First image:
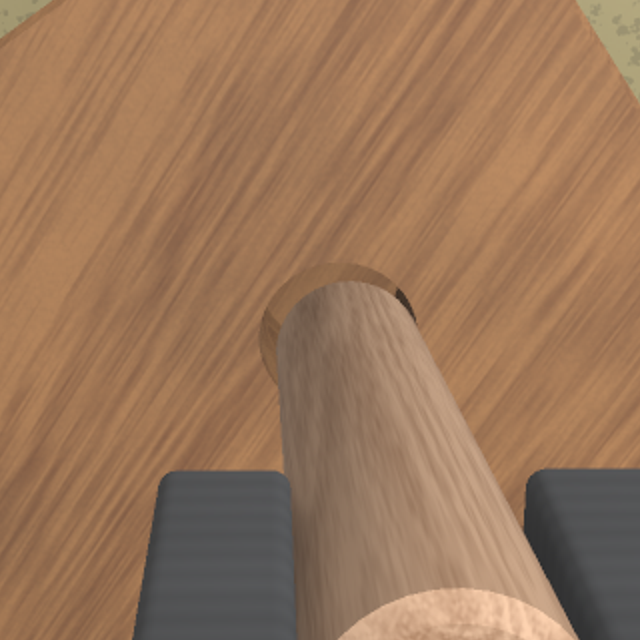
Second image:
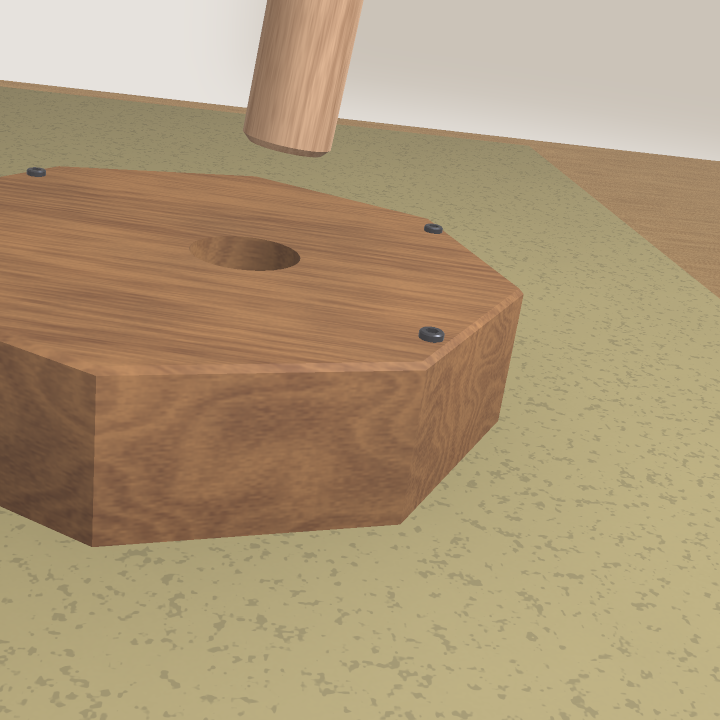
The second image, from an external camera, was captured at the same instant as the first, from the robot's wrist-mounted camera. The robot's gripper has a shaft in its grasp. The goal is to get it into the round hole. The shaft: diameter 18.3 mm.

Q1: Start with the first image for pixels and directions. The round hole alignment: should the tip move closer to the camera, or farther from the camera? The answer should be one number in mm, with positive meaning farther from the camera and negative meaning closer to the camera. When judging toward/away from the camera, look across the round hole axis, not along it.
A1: 7.0

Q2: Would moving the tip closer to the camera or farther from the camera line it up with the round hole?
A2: farther

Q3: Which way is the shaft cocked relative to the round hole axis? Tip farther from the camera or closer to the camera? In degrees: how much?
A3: farther, 6.3°

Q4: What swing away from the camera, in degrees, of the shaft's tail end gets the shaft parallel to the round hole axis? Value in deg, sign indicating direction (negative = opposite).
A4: 6.3

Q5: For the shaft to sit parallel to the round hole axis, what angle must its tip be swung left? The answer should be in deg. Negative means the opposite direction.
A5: -1.5
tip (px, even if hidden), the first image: x=347, y=349
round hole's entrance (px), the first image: x=338, y=338
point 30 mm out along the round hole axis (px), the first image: x=351, y=425
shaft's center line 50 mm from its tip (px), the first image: x=387, y=494
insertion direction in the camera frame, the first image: [-0.01, -0.28, 0.96]
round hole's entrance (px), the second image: x=245, y=252
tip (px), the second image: x=285, y=147
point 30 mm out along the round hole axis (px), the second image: x=257, y=107
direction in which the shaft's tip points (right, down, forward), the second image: [-0.23, 0.91, 0.34]
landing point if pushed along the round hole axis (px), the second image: x=275, y=251
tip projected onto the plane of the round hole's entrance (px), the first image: x=337, y=292
